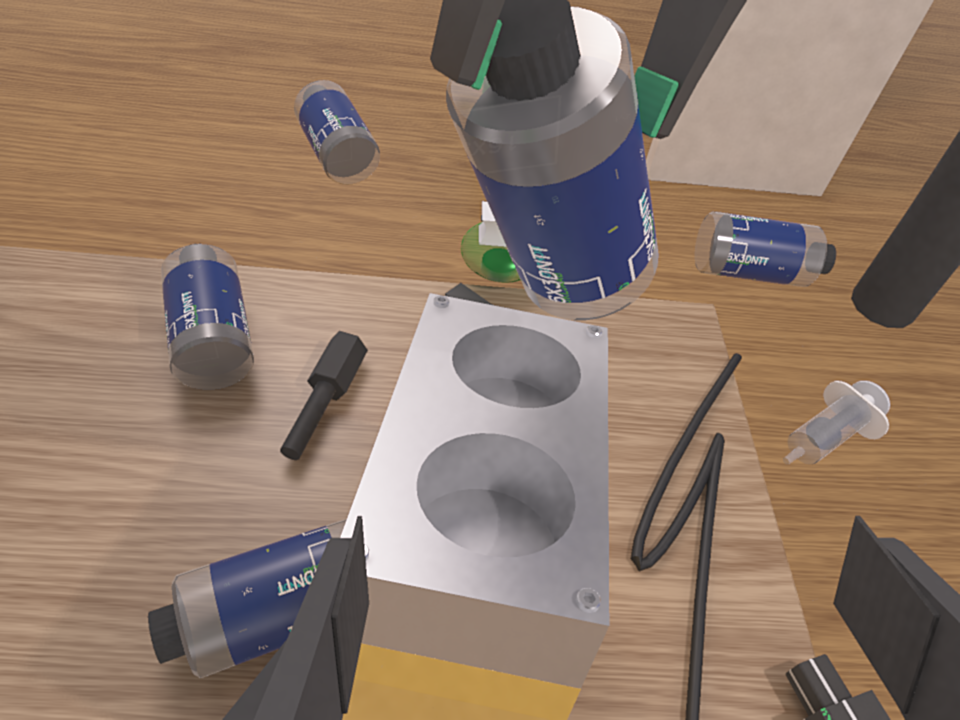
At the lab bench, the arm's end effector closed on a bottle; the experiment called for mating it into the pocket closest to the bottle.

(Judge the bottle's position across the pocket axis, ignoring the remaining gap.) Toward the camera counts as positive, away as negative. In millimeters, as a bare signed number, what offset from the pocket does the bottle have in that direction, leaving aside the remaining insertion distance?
-10.1
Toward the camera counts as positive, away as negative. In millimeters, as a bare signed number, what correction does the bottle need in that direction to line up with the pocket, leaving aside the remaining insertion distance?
10.1
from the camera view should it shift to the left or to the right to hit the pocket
to the left
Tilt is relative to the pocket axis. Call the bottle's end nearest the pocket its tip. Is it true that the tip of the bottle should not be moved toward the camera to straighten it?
No
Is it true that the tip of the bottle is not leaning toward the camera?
Yes
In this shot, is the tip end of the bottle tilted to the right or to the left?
It's tilted to the right.
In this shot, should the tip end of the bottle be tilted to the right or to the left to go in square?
It should be tilted to the left.
